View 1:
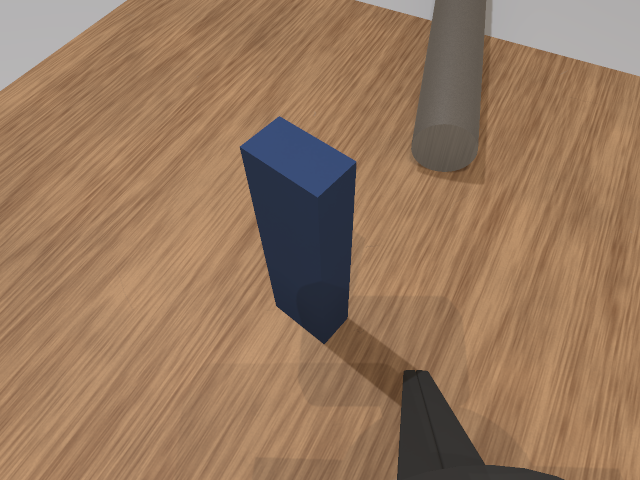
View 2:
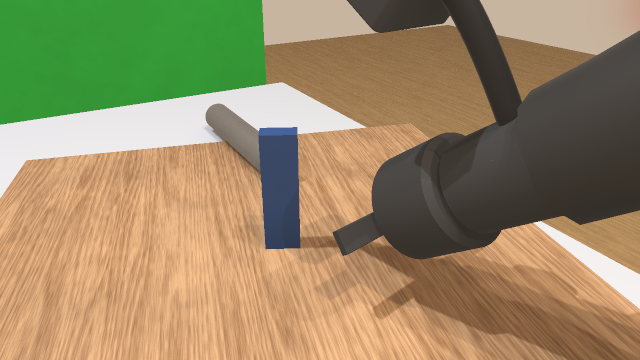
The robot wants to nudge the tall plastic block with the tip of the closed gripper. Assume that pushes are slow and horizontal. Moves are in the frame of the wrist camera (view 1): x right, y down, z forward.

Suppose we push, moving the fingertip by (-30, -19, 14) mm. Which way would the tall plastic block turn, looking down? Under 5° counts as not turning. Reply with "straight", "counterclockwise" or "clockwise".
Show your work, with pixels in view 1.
The push goes from (415, 374) to (331, 315).
In view 1, it goes mostly left.
The center of mass is at (306, 252). Projected to the push's height, it's at (310, 301).
The push's line passes through the center of mass.
Pushing left, through the center of mass, slides it with almost no turn.
Answer: straight
